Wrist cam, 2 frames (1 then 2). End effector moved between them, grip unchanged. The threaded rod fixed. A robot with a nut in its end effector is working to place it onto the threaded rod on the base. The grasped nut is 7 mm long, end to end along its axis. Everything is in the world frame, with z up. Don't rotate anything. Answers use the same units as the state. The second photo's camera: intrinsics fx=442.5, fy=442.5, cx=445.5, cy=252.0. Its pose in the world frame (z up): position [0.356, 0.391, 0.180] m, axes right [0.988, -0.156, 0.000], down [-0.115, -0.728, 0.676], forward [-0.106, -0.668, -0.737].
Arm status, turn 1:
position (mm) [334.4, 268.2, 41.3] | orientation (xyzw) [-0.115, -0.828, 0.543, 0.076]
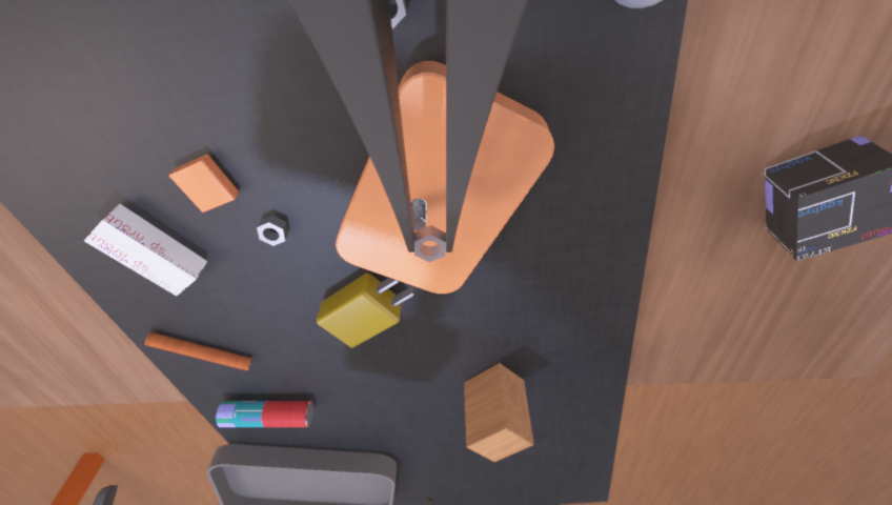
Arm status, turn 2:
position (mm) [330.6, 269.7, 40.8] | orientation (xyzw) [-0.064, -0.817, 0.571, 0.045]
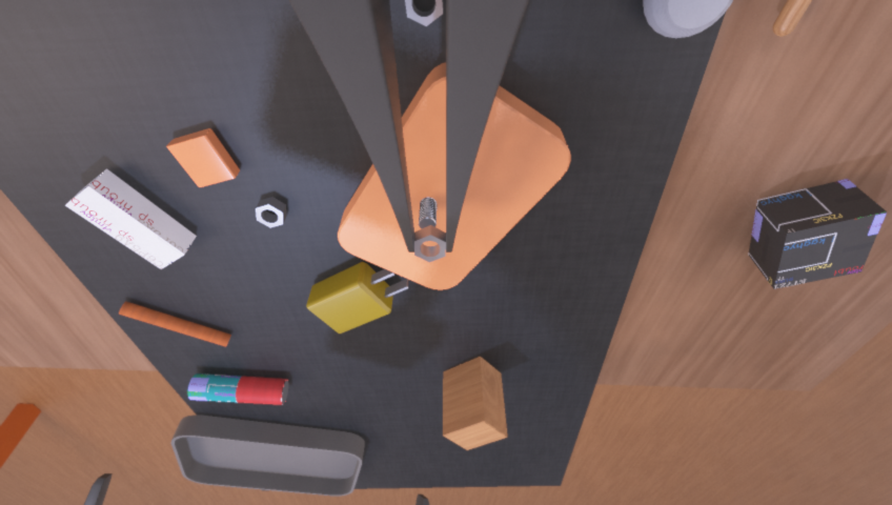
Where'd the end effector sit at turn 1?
[334.4, 268.2, 41.3]
